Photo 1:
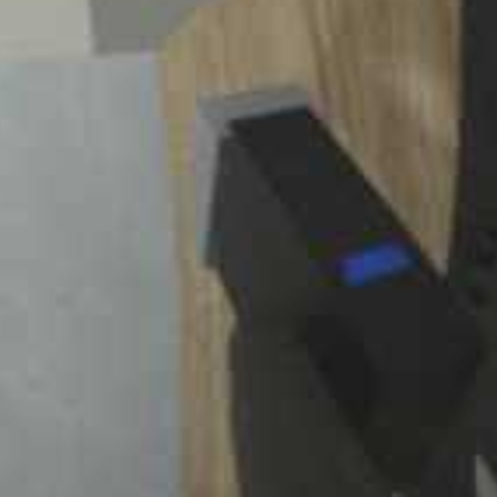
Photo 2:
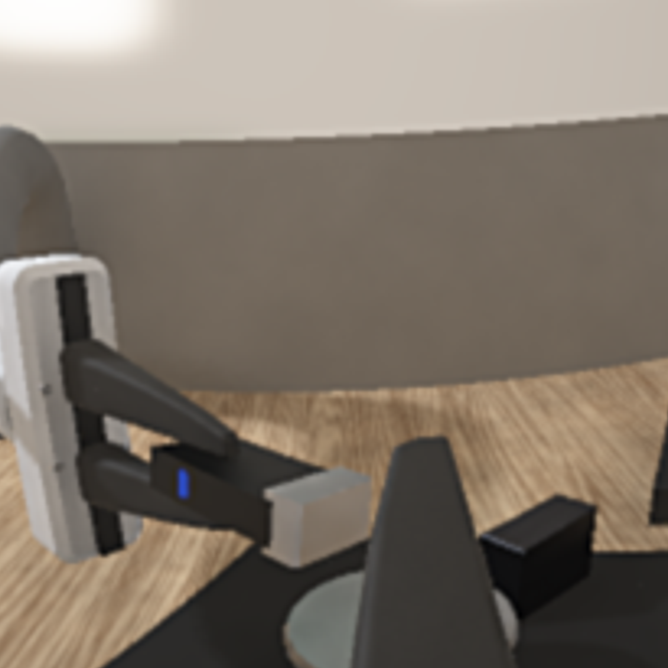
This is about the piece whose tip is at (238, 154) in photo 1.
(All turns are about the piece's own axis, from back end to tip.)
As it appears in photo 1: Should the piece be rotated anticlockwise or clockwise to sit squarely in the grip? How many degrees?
clockwise, 8°
